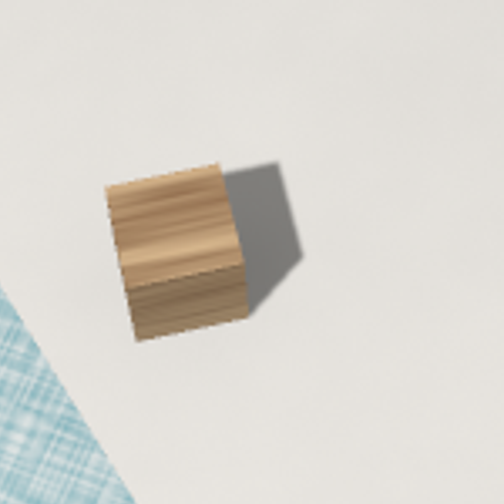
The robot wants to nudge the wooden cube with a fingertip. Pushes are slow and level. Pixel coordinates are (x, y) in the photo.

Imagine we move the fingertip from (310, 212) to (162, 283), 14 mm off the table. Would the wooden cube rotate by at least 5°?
Yes

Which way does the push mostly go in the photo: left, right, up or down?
left
